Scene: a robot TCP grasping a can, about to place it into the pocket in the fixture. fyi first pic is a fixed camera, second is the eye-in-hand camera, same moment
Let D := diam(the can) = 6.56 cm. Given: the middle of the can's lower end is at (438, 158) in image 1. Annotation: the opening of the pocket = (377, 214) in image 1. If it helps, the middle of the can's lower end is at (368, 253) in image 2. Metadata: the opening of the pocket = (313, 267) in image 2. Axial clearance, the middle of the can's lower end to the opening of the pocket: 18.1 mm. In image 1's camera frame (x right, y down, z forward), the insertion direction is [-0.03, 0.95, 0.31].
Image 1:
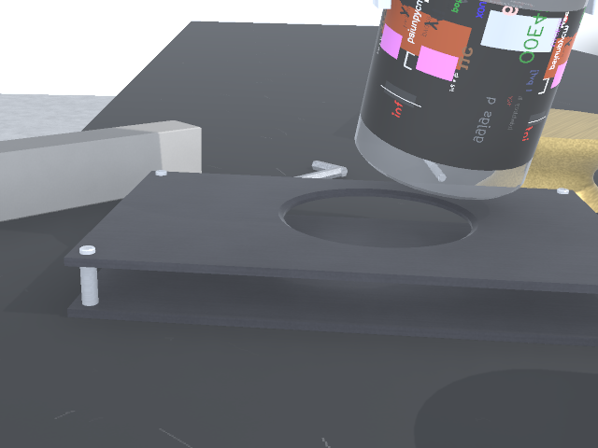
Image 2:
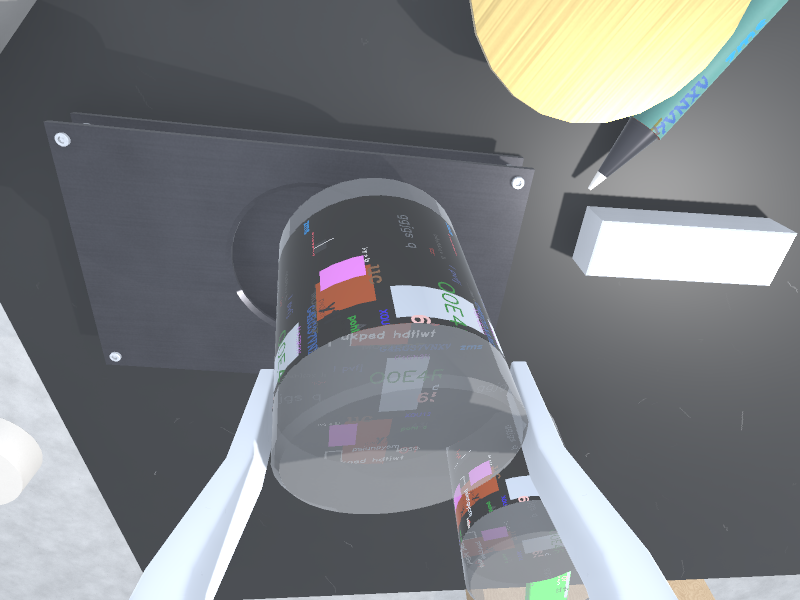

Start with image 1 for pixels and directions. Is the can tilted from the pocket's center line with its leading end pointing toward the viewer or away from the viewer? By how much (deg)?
12° away
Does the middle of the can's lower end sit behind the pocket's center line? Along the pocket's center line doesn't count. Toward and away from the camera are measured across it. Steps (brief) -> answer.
Image 1: leading end at (438, 158), pocket at (377, 214)
Image 2: leading end at (368, 253), pocket at (313, 267)
Let g be the gap along the axis, d the offset away from image 1's camera, and s the offset to the right in image 1
s ≈ 21.0 mm
In image 1 it looks 22.7 mm out along the axis: 0.96 g + 0.29 d - 0.01 s = 22.7
In image 2 it looks -10.7 mm out along the axis: 0.47 g - 0.87 d - 0.12 s = -10.7
Solving: g = 18.1 mm, d = 19.2 mm
=> Yes
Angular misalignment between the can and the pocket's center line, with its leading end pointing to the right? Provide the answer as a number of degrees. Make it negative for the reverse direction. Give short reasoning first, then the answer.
Leading end at (438, 158)
50 mm back along its center line: (474, 31)
If it were straight, that would be at (449, 23)
The difference has a component of 23.9 px to the right
At about 2.87 px/mm, that's 23.9 / 2.87 = 8.3 mm
Its back end leans asin(8.3 / 50) = 10° that way, so its leading end points to the left
=> -10
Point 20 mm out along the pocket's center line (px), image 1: (380, 161)
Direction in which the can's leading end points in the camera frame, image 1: [-0.16, 0.85, 0.51]
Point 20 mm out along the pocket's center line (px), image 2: (307, 290)
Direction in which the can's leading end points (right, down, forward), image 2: [-0.15, -0.69, 0.71]
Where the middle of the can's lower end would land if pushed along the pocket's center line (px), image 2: (369, 234)
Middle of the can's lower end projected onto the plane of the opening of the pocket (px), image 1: (434, 204)
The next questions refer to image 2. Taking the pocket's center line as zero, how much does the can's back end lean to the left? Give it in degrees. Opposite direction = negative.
-10
